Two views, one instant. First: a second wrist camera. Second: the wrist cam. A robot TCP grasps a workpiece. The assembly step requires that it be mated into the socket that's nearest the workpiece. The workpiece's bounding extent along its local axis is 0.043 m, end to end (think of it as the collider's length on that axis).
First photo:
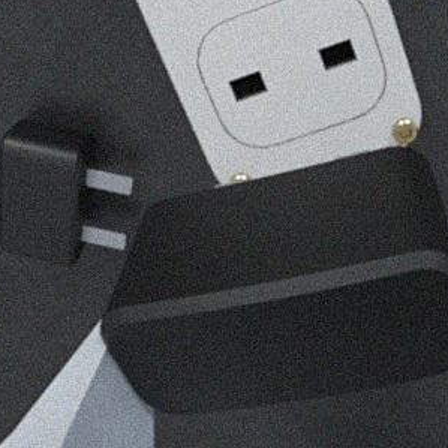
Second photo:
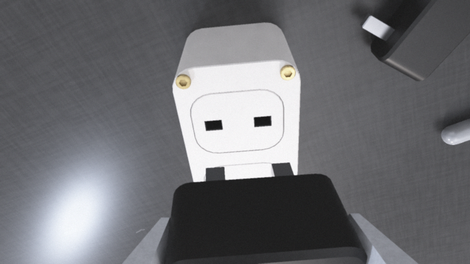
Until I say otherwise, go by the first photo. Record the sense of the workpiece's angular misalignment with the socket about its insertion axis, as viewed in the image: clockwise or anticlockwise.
clockwise
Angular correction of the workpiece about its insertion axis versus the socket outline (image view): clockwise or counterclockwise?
counterclockwise
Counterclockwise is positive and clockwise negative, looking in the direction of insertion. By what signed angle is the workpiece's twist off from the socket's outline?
-3.6°
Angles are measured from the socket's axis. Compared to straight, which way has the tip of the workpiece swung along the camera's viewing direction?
Toward the camera
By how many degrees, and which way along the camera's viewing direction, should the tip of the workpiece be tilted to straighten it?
3.6° away from the camera
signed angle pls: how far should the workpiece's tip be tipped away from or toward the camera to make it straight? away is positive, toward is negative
+3.6°
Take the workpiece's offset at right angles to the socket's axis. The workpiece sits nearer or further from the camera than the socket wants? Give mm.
Further, 7.6 mm.
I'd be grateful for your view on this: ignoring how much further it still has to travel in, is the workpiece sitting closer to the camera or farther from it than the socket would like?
farther
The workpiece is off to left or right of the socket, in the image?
Left
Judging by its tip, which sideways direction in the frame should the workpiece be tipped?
Left
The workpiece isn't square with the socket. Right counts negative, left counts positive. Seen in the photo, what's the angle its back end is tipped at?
2.6°
